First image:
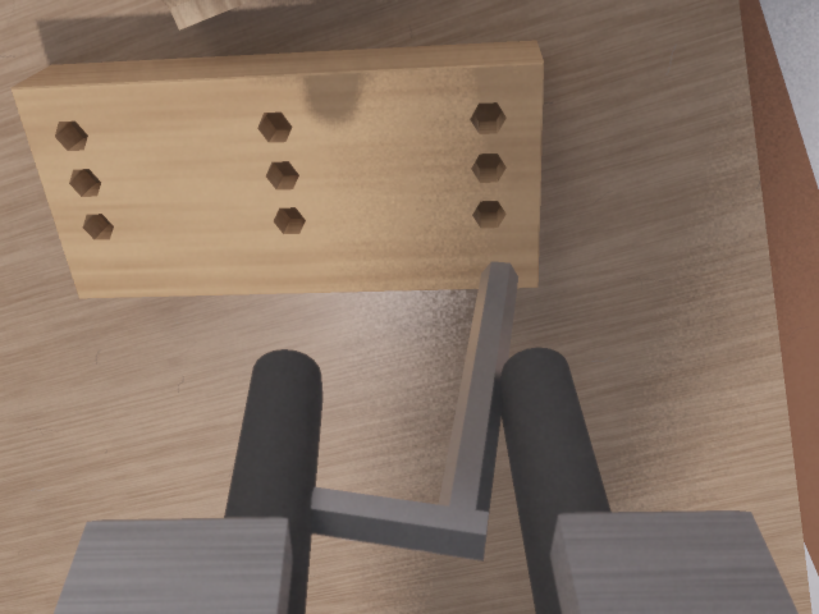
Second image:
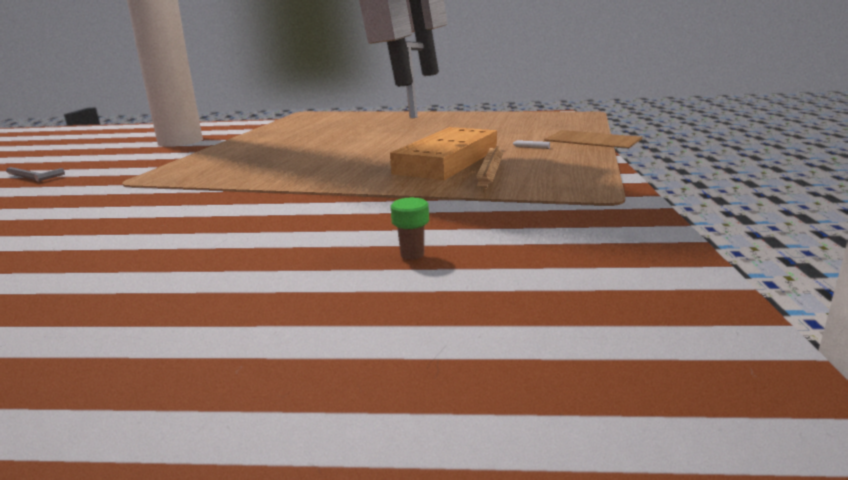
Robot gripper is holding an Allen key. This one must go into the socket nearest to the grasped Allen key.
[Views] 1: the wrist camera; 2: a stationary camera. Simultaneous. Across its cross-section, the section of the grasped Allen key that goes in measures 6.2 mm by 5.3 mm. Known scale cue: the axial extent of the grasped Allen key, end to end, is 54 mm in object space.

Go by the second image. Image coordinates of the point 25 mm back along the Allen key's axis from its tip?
x=410, y=82
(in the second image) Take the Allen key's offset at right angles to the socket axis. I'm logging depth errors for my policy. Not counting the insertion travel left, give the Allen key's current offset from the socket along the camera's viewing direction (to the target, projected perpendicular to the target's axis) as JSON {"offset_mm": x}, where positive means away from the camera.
{"offset_mm": -1.2}
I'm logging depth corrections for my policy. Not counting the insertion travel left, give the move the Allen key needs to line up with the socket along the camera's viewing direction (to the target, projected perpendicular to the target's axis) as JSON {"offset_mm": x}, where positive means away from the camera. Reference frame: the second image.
{"offset_mm": 1.2}
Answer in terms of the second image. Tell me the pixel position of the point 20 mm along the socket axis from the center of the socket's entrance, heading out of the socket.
x=414, y=124
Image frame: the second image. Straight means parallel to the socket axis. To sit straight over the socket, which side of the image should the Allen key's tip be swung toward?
Left
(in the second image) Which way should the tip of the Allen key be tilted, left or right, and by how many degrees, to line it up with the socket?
Left, 3 degrees
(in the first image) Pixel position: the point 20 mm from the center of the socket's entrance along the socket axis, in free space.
x=492, y=263
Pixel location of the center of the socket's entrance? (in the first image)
x=489, y=214
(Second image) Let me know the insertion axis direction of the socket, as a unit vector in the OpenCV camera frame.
[0.04, 0.92, 0.38]
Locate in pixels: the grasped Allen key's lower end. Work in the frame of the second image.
x=413, y=118
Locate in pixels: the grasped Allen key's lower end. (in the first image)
x=500, y=273
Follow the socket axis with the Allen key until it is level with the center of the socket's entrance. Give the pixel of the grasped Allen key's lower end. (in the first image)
x=495, y=212
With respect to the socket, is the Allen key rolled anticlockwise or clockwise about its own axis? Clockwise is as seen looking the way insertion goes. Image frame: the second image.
clockwise
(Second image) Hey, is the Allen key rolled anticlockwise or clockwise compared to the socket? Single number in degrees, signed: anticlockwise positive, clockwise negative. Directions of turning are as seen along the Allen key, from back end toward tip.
-4
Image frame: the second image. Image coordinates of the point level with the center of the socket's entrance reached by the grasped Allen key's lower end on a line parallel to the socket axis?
x=415, y=151
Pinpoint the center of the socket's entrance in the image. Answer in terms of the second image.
x=415, y=151
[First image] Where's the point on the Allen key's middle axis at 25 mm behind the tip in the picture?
x=483, y=379
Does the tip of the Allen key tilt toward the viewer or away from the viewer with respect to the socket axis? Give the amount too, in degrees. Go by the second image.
10° toward
